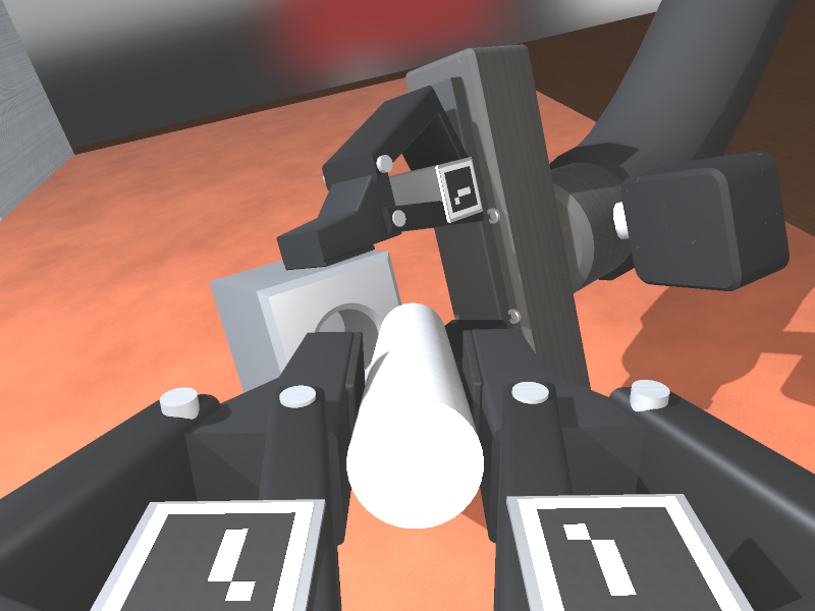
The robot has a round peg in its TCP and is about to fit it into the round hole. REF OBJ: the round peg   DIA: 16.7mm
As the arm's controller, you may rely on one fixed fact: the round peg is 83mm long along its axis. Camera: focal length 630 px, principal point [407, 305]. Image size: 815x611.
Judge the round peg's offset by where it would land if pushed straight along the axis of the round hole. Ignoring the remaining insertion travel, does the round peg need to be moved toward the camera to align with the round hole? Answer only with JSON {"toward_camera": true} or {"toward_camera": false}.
{"toward_camera": true}
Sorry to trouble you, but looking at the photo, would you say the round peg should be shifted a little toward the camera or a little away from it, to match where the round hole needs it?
toward
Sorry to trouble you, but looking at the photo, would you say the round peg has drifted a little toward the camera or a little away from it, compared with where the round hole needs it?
away
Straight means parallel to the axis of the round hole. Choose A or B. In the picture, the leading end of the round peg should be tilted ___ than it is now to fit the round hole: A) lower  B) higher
A
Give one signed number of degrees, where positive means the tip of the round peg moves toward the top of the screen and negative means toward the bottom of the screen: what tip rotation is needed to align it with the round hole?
-12
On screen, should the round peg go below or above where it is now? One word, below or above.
below
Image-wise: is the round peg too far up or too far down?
Too far up
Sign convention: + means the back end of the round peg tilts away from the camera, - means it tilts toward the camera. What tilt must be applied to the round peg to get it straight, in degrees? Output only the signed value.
+27
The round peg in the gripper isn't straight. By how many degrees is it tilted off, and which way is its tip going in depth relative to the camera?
27°, tip away from the camera
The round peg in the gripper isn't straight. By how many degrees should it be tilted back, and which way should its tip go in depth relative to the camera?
27°, tip toward the camera
